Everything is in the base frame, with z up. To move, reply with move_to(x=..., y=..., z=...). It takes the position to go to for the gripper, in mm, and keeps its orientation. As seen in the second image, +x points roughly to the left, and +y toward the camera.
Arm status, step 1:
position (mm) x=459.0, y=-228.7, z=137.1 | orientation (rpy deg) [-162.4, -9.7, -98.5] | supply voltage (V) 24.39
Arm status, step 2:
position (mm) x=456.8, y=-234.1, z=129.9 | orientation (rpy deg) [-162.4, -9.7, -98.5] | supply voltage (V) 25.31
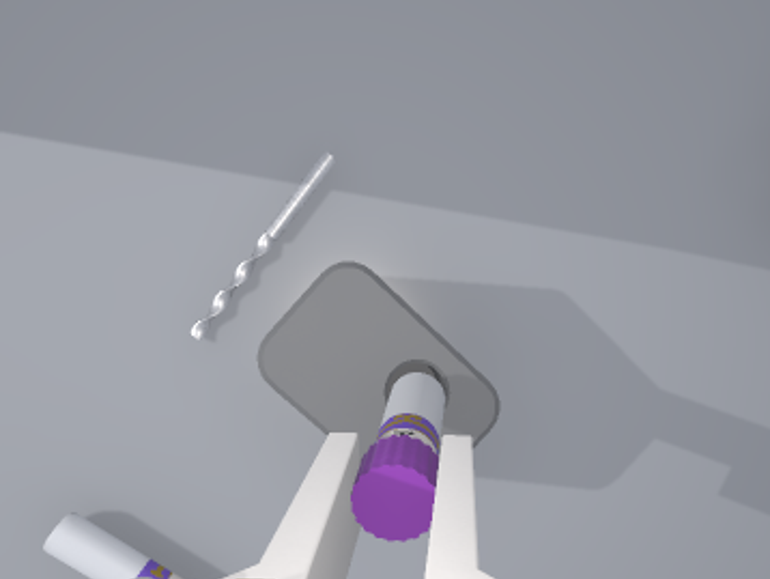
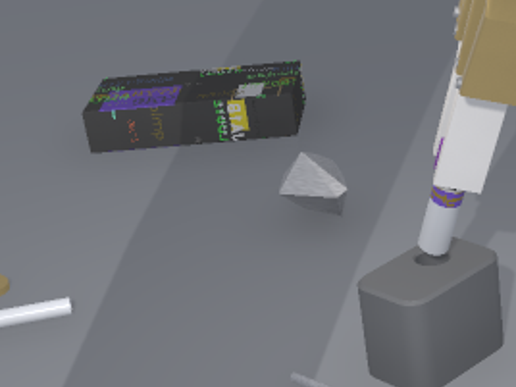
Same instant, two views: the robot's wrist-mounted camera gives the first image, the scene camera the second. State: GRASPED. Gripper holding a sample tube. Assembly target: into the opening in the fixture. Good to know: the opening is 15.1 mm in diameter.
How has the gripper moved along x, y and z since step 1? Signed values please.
x=-2.2, y=-5.4, z=-7.2

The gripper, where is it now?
x=456.8, y=-234.1, z=129.9

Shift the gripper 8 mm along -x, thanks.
move_to(x=448.8, y=-234.1, z=129.9)

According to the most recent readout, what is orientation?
[-162.4, -9.7, -98.5]
